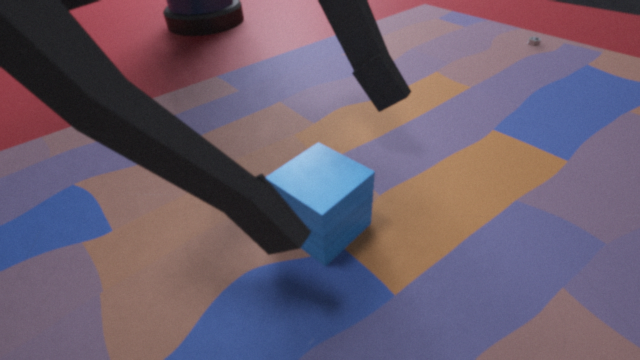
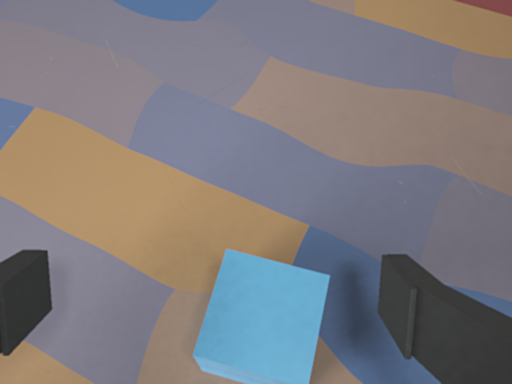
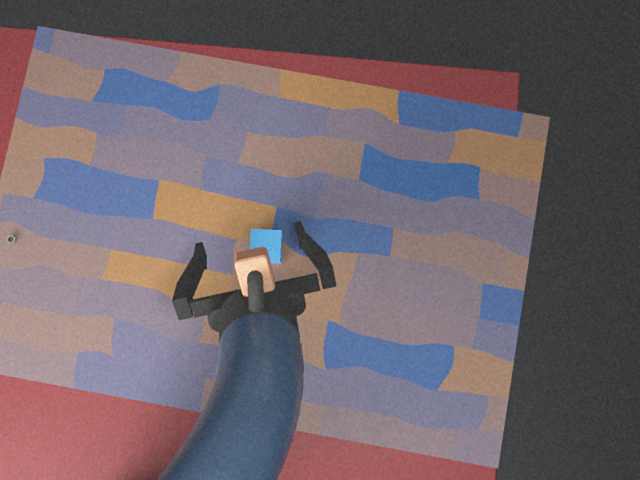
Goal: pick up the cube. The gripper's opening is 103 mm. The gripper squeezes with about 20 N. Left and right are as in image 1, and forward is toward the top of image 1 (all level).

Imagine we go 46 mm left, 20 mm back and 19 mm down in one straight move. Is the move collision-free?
Yes.
